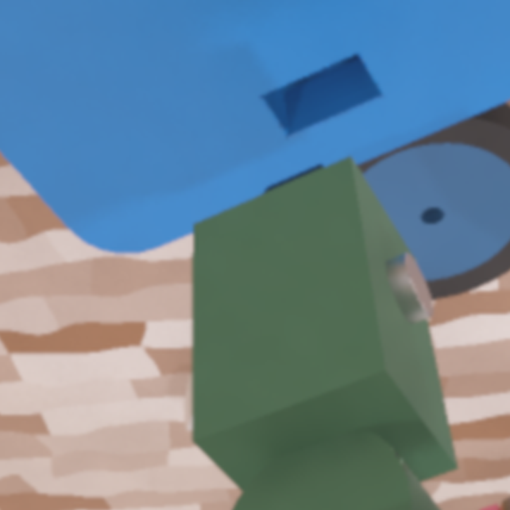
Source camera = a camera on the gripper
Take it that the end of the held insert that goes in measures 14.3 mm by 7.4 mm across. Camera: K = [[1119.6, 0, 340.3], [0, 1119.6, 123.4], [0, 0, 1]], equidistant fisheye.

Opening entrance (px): (322, 96)
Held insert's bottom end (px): (300, 185)
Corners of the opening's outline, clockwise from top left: (261, 97), (358, 54), (382, 96), (288, 137)
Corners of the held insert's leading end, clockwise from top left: (267, 186), (320, 163), (333, 184), (281, 206)
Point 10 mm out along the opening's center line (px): (328, 140)
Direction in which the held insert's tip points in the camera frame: [-0.09, -0.59, 0.80]
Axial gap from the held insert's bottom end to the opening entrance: 18.3 mm
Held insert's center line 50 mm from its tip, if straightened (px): (335, 503)
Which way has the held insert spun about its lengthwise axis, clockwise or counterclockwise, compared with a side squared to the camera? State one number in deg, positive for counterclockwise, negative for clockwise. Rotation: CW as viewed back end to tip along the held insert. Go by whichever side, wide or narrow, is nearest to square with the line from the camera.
22.4
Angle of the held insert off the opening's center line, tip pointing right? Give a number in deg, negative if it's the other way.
0.1
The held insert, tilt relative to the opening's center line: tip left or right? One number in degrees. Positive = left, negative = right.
-0.1
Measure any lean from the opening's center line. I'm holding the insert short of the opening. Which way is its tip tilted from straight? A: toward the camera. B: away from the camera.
B
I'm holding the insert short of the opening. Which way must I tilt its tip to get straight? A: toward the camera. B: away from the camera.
A
